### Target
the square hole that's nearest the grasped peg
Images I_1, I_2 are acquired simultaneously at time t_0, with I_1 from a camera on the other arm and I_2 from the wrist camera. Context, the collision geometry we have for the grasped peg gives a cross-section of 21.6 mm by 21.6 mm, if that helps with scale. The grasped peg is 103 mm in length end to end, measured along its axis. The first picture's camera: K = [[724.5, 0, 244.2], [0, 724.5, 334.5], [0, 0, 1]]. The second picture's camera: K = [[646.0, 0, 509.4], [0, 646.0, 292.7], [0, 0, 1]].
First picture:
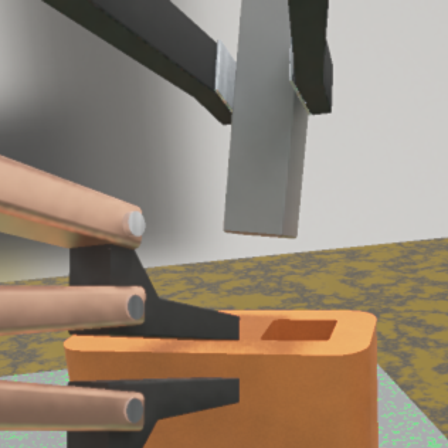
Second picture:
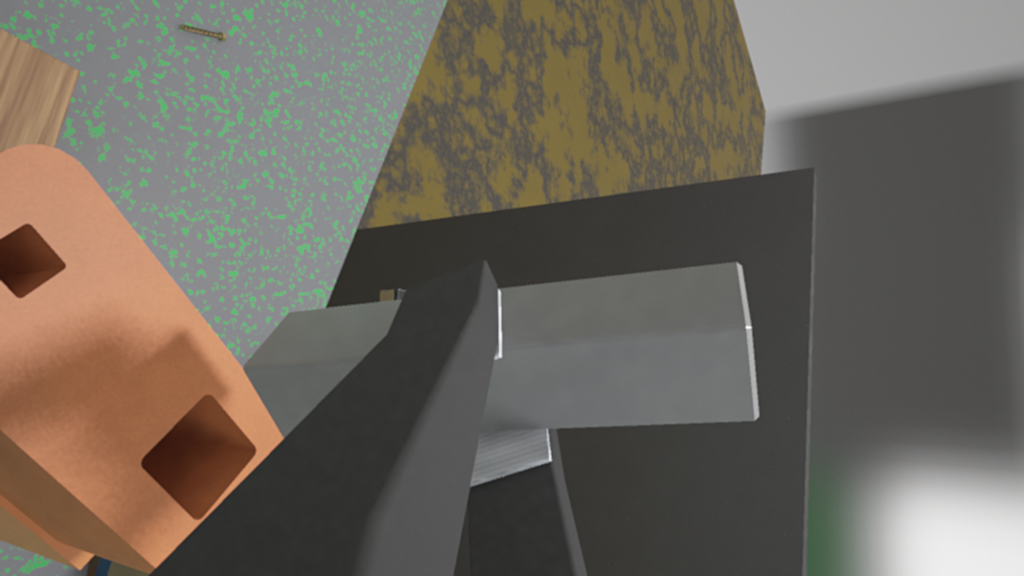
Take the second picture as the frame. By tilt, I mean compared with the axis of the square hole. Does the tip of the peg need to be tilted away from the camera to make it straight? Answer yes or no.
yes

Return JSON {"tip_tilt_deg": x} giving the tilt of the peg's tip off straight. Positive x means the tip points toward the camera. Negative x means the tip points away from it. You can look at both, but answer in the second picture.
{"tip_tilt_deg": 13}

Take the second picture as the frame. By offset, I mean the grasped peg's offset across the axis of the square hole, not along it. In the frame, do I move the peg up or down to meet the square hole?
down

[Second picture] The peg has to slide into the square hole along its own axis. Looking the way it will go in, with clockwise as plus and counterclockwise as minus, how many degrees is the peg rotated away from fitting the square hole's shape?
+4°

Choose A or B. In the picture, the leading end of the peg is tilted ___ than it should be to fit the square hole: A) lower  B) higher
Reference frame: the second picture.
A
